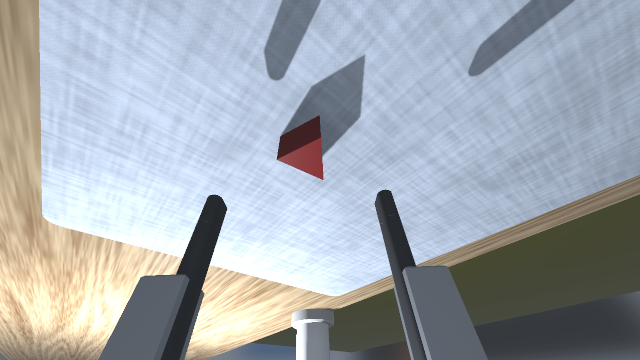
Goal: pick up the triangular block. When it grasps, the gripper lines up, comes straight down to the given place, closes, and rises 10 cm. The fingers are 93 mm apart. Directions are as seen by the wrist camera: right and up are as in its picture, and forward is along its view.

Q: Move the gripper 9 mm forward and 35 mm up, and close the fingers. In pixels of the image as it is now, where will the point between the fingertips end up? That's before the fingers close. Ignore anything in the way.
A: (301, 146)

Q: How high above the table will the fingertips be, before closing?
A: 14 mm

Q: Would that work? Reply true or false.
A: true
